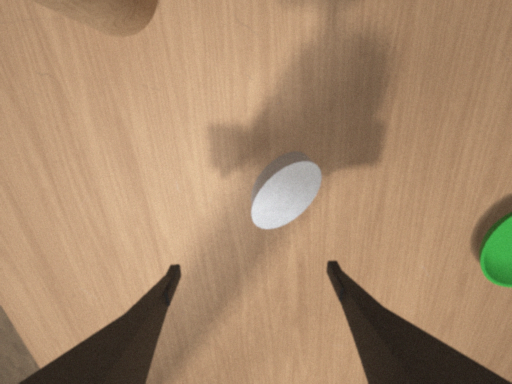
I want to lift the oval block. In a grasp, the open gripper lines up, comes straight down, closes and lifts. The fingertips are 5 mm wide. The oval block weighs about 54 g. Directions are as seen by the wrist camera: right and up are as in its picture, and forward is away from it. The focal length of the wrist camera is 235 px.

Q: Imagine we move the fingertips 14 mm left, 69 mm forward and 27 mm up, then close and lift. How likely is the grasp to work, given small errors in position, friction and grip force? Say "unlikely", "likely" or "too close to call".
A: unlikely

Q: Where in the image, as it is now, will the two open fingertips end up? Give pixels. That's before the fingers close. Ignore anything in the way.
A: [191, 210] and [285, 208]

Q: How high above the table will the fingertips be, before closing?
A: 13 mm

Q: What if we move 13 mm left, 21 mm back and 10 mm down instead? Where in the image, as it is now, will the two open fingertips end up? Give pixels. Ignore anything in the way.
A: [136, 308] and [311, 304]

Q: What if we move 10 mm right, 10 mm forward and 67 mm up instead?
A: [203, 149] and [338, 147]

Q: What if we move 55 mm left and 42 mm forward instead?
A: [122, 250] and [232, 247]
